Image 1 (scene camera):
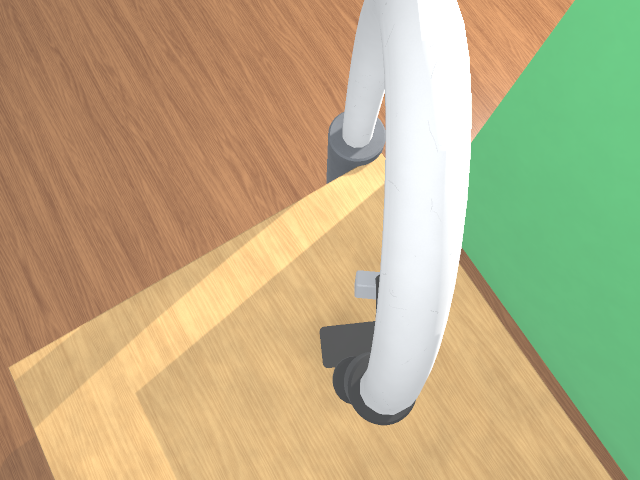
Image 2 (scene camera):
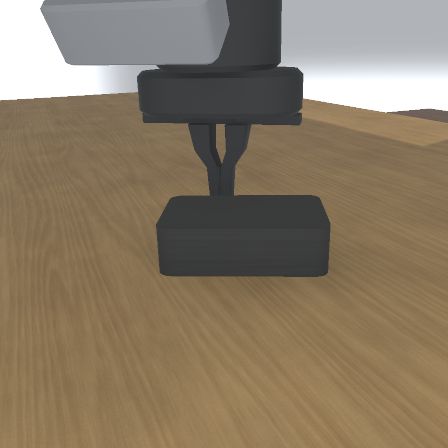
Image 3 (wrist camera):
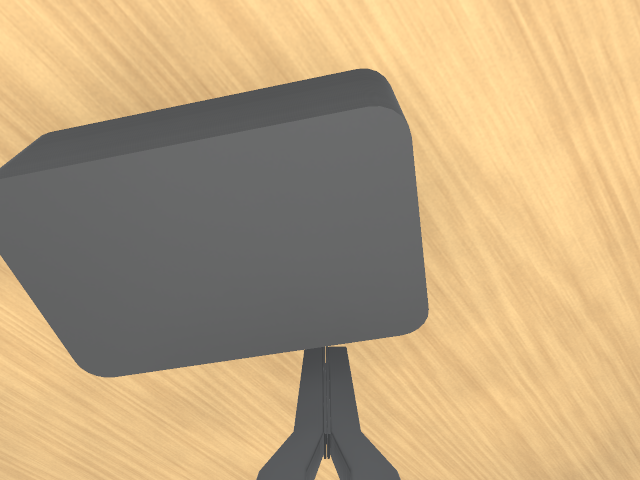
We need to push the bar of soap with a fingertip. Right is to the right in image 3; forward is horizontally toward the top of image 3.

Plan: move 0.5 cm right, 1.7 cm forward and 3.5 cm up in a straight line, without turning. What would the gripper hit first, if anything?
Nothing
